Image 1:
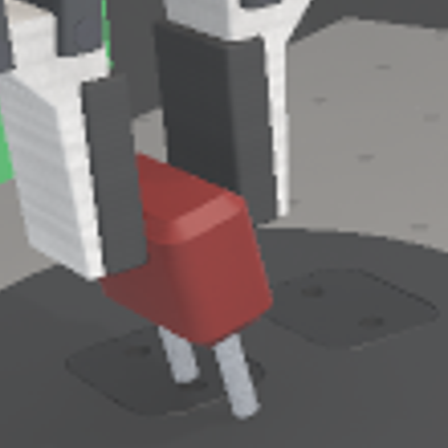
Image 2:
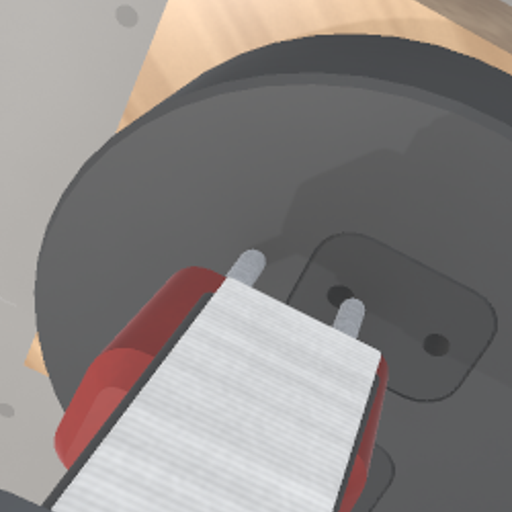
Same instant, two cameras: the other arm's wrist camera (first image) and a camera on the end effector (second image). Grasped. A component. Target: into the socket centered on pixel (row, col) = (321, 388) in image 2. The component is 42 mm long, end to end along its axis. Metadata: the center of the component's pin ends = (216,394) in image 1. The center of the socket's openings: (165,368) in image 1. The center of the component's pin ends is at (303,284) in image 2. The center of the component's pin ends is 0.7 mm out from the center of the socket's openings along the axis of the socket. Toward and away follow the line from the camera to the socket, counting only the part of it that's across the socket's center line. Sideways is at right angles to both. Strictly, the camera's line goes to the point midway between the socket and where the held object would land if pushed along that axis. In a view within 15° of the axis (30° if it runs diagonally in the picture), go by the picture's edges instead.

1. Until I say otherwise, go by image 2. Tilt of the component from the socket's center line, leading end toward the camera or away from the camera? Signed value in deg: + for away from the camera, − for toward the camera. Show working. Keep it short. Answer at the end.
Leading end at (303,284)
10 mm back along its center line: (287,316)
If it were straight, that would be at (280,326)
The difference has a component of 10.0 px toward the camera
At about 4.95 px/mm, that's 10.0 / 4.95 = 2.0 mm
Its back end leans asin(2.0 / 10) = 12° that way, so its leading end points away from the camera
Answer: 12
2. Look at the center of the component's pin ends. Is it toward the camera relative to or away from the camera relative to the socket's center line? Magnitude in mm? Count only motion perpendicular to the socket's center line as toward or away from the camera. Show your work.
Image 2: leading end at (303,284), socket at (388,321)
Image 1: leading end at (216,394), socket at (165,368)
Let g be the gap along the axis, d the offset away from image 2's camera, and s the offset to the right in image 2
s ≈ -16.1 mm
In image 2 it looks -1.3 mm out along the axis: 0.69 g + 0.73 d + 0.07 s = -1.3
In image 1 it looks 8.6 mm across the axis (right is positive): 0.82 d - 0.58 s = 8.6
Solving: g = 0.7 mm, d = -0.9 mm
Answer: 0.9 mm toward
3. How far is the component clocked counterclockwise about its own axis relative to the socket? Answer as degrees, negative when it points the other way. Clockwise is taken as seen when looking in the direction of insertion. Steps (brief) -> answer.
Across its leading end, its midline runs from (242,254) to (363,313)
Matched to the socket, that would run from (242,254) to (363,313)
So it's rolled about 0°
Answer: 0
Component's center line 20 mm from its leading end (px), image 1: (187,298)
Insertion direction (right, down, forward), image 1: [0.02, 0.89, 0.46]
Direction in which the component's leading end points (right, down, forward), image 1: [0.19, 0.81, 0.55]
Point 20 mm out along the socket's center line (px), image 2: (355,417)
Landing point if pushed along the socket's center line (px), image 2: (305,281)
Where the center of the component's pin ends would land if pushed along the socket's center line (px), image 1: (216,397)
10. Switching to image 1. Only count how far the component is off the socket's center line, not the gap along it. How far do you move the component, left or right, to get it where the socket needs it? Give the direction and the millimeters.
8.8 mm left
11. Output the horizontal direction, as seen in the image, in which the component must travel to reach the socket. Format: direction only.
left
